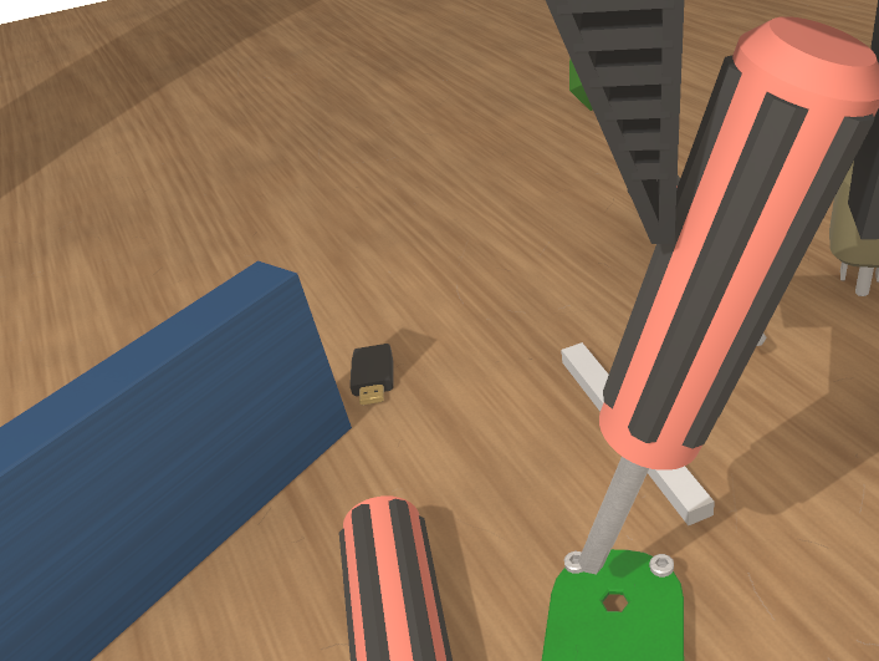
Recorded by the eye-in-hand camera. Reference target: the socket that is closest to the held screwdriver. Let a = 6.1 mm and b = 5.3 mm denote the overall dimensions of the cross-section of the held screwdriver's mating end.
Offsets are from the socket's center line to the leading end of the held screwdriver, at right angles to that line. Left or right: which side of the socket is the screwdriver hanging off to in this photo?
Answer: left
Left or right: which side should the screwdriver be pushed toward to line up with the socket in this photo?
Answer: right
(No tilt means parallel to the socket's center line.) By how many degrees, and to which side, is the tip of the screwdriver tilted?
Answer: 18° to the left
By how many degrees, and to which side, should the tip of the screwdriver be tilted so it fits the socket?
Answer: 18° to the right
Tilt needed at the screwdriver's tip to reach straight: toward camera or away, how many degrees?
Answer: Toward, 4°
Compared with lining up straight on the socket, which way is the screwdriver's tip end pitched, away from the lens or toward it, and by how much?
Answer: Away from the lens, 4°
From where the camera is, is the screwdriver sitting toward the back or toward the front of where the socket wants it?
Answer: back
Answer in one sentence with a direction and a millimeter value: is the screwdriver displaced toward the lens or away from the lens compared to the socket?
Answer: It is displaced 1.0 mm away from the lens.
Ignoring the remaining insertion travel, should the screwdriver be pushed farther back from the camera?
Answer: No.
